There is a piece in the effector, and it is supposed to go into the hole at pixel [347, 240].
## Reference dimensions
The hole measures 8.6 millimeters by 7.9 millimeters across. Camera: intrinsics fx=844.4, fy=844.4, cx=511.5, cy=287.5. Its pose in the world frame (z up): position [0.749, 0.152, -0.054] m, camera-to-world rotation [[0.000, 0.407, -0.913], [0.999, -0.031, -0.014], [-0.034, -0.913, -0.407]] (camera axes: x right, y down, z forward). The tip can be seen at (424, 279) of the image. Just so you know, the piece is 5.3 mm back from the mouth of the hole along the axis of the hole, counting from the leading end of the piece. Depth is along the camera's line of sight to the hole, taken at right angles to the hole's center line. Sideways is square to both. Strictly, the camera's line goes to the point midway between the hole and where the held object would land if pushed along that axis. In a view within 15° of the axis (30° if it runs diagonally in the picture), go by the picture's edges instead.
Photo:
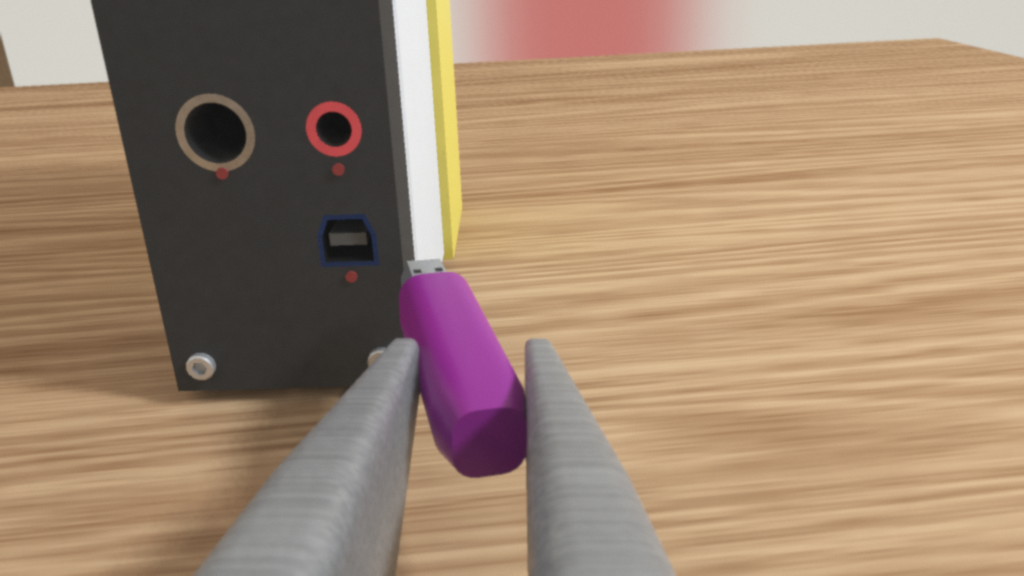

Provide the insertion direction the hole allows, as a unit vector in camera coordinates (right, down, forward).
[0.00, -0.41, 0.91]

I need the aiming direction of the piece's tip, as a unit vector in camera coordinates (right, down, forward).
[-0.23, -0.35, 0.91]

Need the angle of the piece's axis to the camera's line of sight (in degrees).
21.6

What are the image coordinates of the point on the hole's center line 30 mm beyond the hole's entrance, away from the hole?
(309, 316)

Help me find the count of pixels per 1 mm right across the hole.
5.9

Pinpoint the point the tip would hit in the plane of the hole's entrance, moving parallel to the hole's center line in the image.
(427, 267)

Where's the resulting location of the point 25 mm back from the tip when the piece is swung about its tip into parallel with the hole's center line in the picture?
(407, 348)

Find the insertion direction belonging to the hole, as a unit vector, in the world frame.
[-1.00, 0.00, 0.00]

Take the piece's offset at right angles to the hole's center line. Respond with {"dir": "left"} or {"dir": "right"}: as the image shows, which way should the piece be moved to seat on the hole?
{"dir": "left"}

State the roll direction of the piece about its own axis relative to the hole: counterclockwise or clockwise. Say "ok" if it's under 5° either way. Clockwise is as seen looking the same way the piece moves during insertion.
ok

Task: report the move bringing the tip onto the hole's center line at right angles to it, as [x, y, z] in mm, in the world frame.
[0.0, -13.5, 5.5]

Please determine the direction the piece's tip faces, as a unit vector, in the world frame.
[-0.97, -0.23, -0.04]

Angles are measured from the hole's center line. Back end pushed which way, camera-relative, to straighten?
Away from the camera.

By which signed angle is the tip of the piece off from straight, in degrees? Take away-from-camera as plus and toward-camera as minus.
+7.7°

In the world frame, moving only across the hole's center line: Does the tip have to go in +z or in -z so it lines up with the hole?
+z

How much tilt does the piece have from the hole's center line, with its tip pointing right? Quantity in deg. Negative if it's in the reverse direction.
-11.4

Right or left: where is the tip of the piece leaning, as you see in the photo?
left
